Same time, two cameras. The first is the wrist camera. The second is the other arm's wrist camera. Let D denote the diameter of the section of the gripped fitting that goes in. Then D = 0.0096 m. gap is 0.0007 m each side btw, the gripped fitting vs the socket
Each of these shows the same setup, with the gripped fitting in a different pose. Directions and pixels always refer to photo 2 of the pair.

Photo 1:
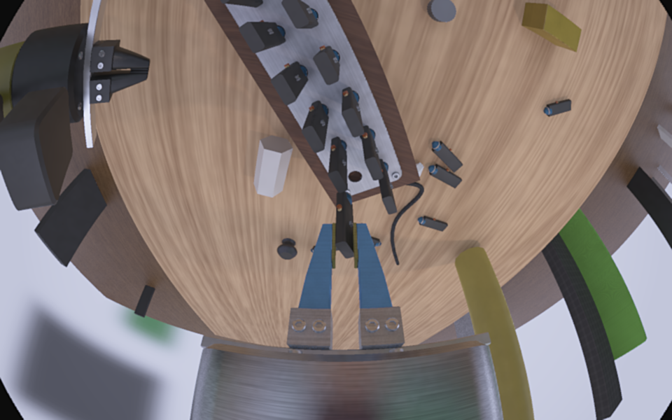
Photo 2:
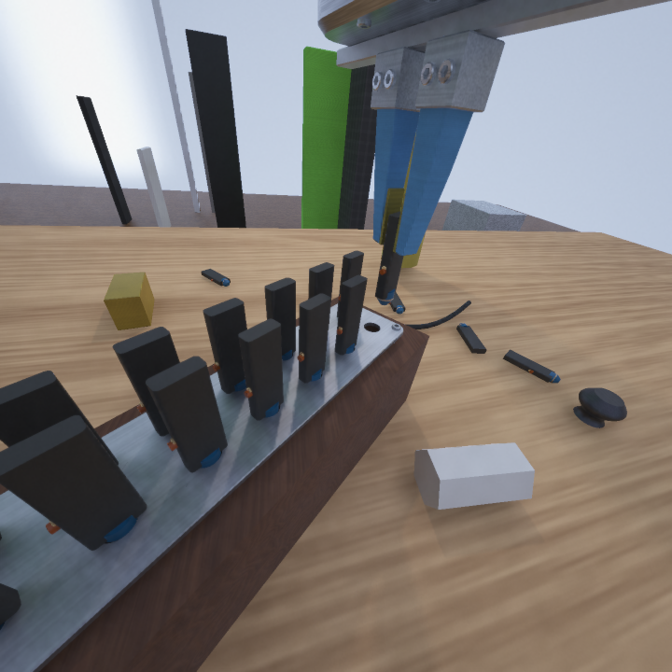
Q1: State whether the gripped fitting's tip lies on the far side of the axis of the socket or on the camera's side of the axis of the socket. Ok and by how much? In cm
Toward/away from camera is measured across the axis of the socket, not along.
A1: 0.7 cm to the camera's side
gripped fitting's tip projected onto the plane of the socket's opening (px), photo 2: (376, 335)
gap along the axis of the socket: 2.3 cm

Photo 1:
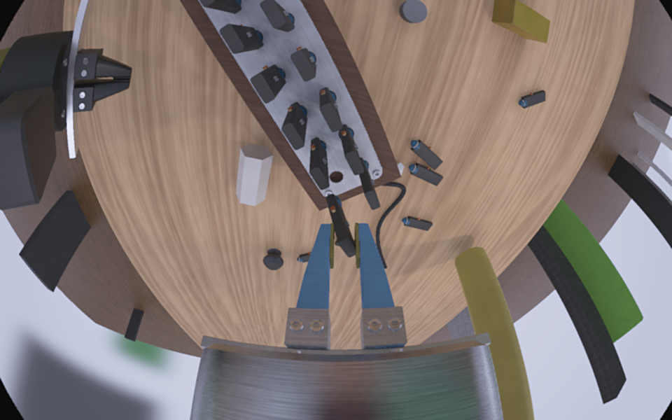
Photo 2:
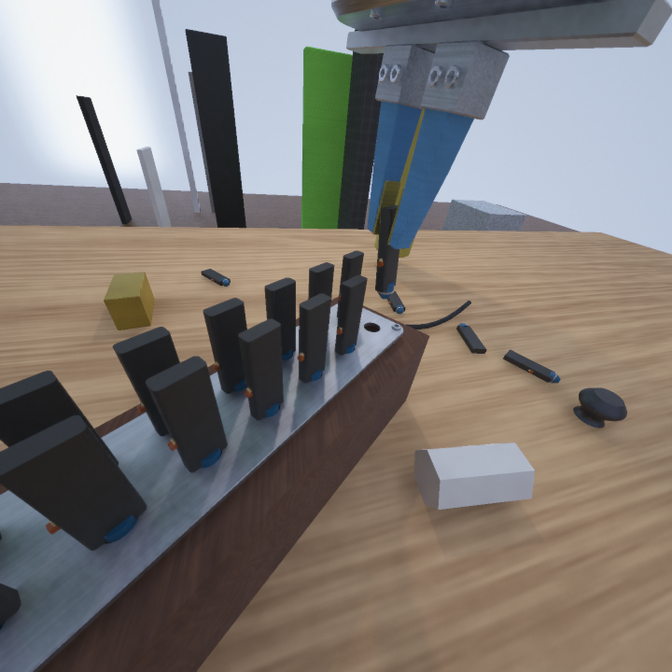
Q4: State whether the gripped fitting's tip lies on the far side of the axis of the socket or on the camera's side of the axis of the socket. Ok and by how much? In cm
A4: 0.3 cm to the camera's side
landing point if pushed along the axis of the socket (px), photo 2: (377, 330)
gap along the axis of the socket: 2.4 cm

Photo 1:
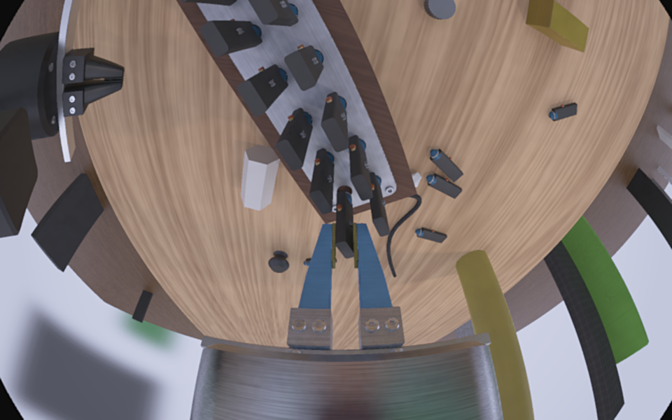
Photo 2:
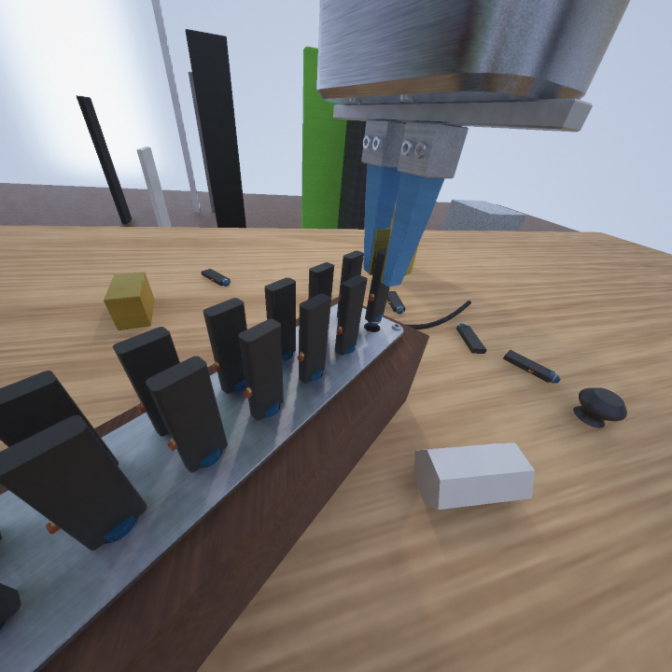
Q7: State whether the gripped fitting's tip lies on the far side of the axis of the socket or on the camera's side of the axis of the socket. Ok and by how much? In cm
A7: 0.0 cm
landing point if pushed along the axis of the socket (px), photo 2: (372, 327)
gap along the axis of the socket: 0.2 cm
